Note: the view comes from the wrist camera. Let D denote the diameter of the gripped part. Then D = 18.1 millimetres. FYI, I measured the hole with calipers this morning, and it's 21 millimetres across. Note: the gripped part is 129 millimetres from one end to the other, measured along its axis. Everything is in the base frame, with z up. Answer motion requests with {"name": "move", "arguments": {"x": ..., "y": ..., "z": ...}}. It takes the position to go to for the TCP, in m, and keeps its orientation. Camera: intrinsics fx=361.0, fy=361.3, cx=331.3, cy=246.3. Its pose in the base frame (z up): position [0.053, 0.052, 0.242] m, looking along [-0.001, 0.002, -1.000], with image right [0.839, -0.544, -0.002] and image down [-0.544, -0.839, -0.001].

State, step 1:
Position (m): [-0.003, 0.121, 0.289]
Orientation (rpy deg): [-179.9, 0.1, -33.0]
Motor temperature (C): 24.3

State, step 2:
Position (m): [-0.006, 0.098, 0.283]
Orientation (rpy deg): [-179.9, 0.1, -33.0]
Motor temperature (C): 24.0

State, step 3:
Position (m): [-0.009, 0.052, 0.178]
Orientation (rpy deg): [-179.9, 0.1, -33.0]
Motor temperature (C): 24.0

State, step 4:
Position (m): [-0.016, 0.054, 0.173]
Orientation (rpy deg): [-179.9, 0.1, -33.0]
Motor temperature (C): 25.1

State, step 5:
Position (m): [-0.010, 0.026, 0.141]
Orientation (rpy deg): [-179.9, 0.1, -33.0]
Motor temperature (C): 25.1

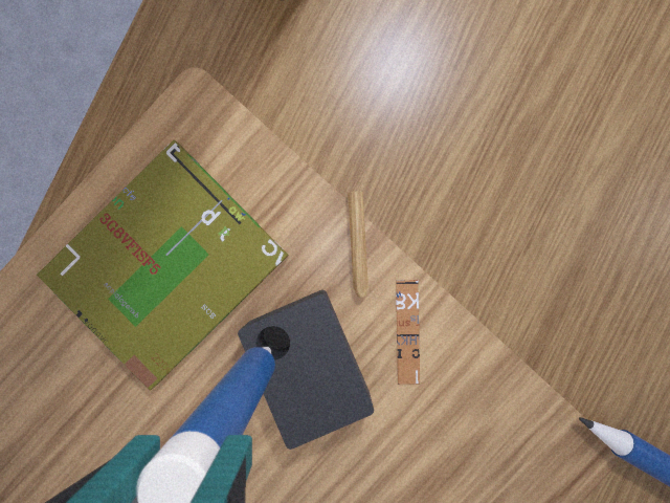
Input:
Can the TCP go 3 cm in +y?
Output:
{"name": "move", "arguments": {"x": -0.010, "y": 0.056, "z": 0.141}}
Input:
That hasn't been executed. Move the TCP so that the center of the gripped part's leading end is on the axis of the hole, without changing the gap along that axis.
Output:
{"name": "move", "arguments": {"x": -0.009, "y": 0.026, "z": 0.141}}
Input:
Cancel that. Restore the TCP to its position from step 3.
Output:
{"name": "move", "arguments": {"x": -0.009, "y": 0.052, "z": 0.178}}
